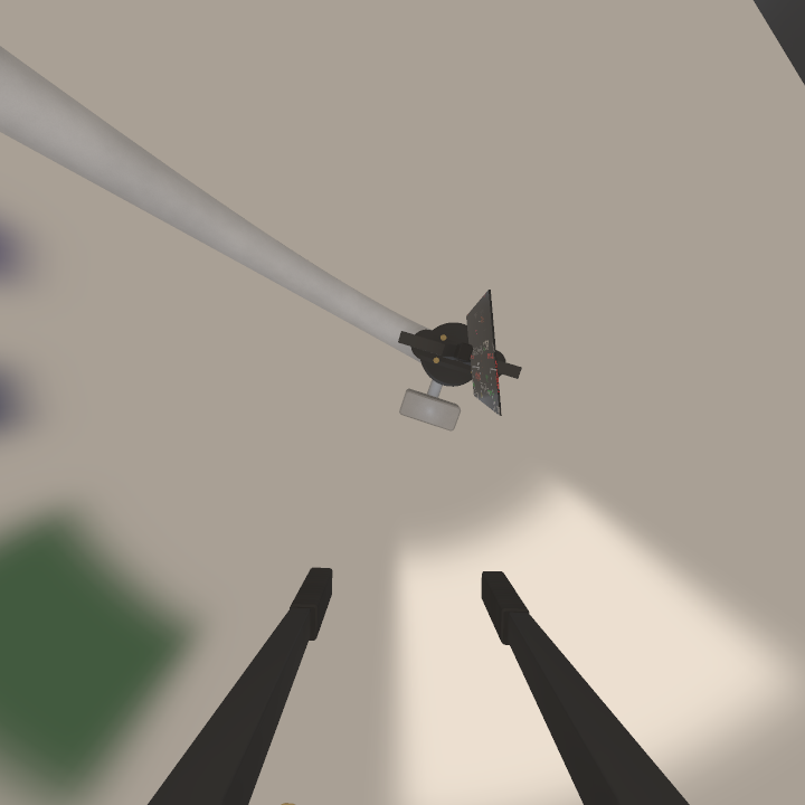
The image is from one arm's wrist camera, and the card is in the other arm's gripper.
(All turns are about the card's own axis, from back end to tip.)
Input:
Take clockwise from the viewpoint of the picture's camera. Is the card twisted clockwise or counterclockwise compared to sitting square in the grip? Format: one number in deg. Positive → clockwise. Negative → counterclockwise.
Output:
-24

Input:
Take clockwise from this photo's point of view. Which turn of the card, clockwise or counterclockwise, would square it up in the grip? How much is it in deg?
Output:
24° clockwise
